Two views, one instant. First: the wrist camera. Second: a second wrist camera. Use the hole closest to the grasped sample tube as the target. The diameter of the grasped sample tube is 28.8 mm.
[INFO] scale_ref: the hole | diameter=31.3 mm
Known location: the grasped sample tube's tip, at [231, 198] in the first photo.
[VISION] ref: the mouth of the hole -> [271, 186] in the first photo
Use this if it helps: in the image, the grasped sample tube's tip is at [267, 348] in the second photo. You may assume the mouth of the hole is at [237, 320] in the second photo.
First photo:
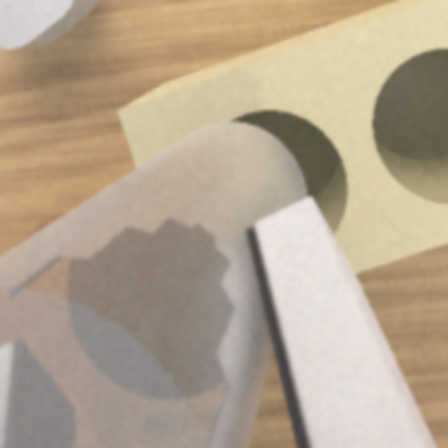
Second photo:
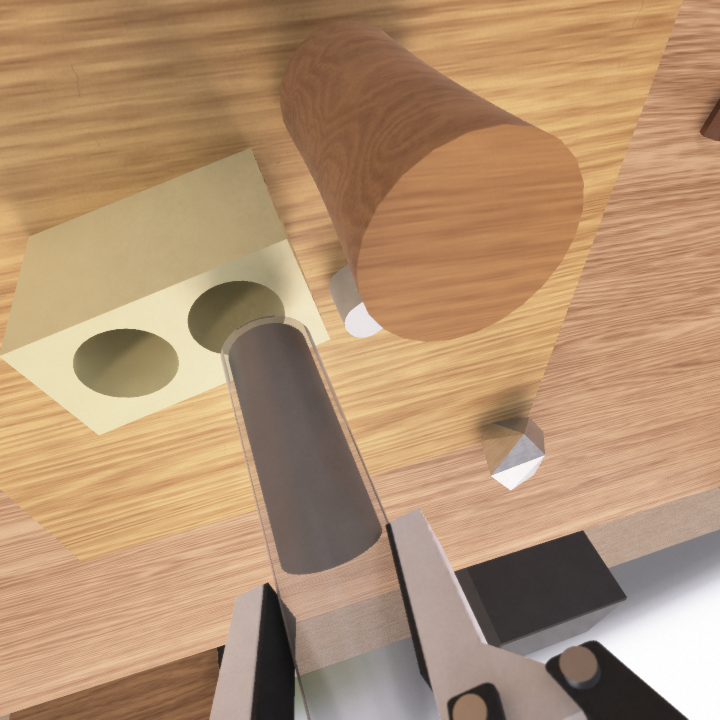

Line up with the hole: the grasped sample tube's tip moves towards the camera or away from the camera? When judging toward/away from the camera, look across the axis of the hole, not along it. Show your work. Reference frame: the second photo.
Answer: Leading end at [267, 348], hole at [237, 320]
Gap along the axis ≈ 14.7 mm
Pushed straight in, it lands at [258, 318]
Its miss has a component of 3.2 px away from the camera
Scale that way ≈ 2.32 px/mm
Offset = 3.2 / 2.32 = 1.4 mm
Answer: towards
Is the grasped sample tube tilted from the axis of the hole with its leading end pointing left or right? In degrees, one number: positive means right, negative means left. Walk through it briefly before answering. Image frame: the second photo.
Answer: Leading end at [267, 348]
50 mm back along its center line: [312, 486]
If it were straight, that would be at [304, 485]
The difference has a component of 7.9 px right
At about 4.08 px/mm, that's 7.9 / 4.08 = 1.9 mm
Its tail end leans asin(1.9 / 50) = 2° that way, so its leading end points left
Answer: -2
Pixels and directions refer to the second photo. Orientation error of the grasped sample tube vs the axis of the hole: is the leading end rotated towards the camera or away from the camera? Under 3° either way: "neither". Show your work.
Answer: If it were straight, the grasped sample tube would be seen about 44° from end-on
It's seen about 46° from end-on
Its tail end leans 46 - 44 = 2° away from the camera, so its leading end points towards the camera
Answer: neither
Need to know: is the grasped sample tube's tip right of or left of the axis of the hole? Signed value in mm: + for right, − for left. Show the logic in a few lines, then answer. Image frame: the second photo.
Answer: Leading end at [267, 348], hole at [237, 320]
Gap along the axis ≈ 14.7 mm
Pushed straight in, it lands at [258, 318]
Its miss has a component of 20.8 px right
Scale that way ≈ 3.09 px/mm
Offset = 20.8 / 3.09 = 6.7 mm
Answer: 6.7
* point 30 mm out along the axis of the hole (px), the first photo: [263, 221]
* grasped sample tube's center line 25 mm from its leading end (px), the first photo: [212, 224]
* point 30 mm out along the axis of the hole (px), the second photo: [252, 386]
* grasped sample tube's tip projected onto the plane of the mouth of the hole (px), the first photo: [237, 183]
